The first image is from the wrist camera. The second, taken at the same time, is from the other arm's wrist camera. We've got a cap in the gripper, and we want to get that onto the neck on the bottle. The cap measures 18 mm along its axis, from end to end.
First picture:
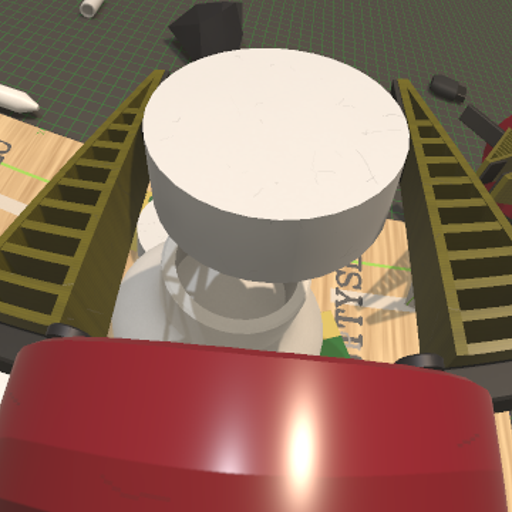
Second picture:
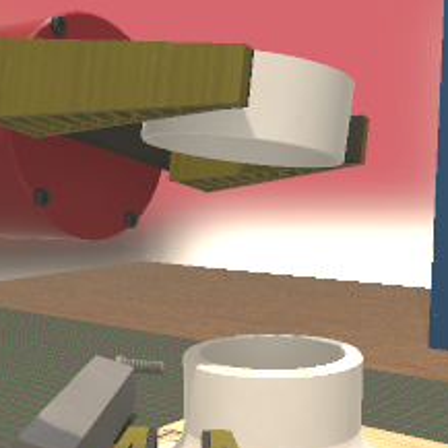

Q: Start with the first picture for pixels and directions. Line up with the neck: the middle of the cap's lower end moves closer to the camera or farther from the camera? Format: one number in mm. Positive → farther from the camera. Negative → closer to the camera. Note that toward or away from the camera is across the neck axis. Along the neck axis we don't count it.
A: 8.5
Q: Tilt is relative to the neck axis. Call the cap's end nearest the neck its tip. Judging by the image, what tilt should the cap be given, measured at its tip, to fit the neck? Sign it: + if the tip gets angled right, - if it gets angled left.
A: -10°
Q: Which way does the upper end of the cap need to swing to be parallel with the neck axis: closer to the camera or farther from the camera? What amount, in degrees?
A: Closer, 1°
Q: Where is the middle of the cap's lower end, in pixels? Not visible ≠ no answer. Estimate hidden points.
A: (271, 183)
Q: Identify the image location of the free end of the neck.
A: (238, 264)
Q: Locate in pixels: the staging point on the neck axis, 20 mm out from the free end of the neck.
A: (250, 226)
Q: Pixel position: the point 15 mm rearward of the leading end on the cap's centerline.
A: (276, 128)
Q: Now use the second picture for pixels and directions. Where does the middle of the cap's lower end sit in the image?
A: (242, 151)
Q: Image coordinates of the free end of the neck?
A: (272, 351)
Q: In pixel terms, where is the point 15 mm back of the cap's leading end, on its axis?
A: (250, 87)
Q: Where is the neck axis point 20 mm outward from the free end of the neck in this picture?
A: (272, 270)
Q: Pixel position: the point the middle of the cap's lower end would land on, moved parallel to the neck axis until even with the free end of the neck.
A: (243, 347)
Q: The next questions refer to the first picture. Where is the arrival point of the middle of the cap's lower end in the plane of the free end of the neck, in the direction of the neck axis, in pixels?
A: (235, 289)
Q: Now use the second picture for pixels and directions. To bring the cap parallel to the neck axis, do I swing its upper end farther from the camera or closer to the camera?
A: Closer
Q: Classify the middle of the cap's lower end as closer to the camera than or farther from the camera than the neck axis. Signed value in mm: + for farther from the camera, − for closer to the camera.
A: 4.7
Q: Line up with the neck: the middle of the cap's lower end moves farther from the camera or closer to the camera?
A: Closer
